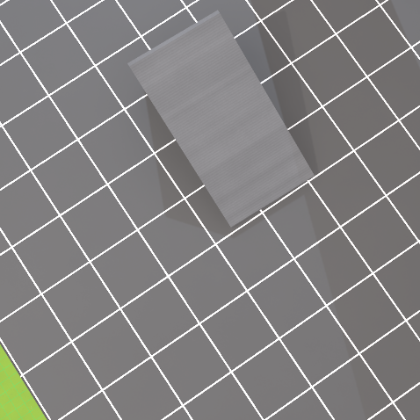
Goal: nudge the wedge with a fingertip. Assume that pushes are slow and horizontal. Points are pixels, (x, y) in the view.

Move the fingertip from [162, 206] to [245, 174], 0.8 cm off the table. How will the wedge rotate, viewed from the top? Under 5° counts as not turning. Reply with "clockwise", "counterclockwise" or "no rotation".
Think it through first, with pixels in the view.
In the view, it goes mostly right.
The center of mass is at [212, 104].
The push's line passes below the center of mass.
Pushing right, below the center of mass, turns it counterclockwise.
Answer: counterclockwise
